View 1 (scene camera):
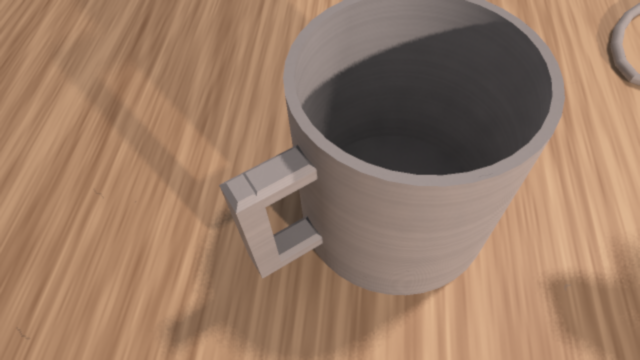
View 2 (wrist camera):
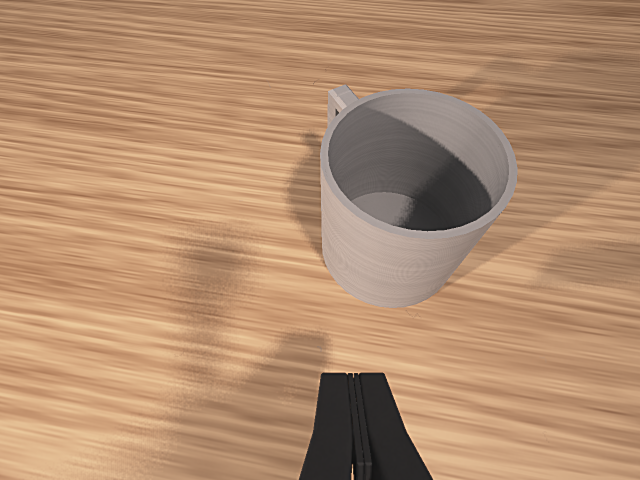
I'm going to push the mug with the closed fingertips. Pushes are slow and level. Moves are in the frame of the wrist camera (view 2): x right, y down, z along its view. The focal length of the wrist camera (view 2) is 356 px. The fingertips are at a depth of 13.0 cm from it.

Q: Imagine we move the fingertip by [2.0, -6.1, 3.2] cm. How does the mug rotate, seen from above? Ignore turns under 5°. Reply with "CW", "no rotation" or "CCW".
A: no rotation
